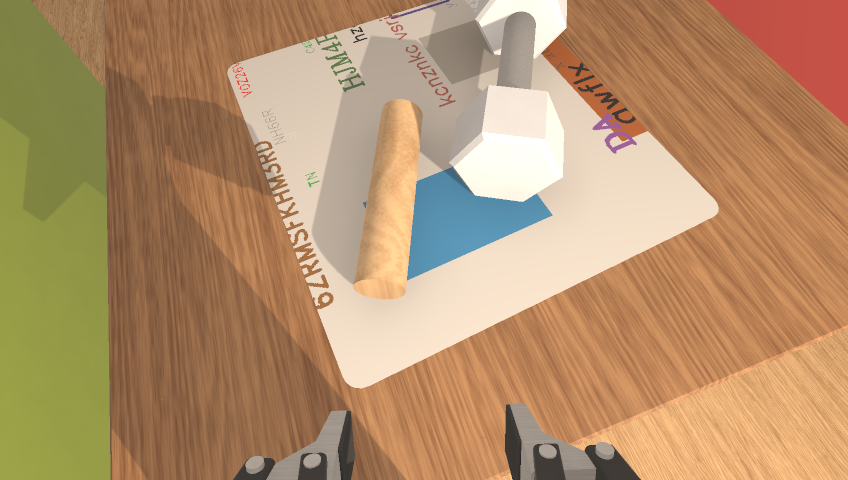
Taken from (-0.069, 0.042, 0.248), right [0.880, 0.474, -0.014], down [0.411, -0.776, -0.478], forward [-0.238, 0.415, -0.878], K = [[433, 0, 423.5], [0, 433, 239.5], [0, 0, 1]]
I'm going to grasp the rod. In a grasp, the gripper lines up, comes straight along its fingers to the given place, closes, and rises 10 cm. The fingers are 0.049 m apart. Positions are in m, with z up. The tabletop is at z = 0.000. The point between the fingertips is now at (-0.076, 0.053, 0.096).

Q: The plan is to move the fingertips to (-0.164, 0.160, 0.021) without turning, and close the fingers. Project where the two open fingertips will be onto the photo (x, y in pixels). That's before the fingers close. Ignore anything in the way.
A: (346, 205) and (424, 202)

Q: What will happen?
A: It's held firmly, and lifts cleanly.

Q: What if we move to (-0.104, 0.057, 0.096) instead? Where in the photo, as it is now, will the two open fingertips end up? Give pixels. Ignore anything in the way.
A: (290, 378) and (433, 372)

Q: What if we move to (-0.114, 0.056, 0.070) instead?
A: (287, 382) and (410, 377)

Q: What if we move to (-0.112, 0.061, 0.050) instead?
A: (311, 382) and (422, 377)

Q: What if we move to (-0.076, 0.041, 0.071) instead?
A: (346, 469) and (482, 464)
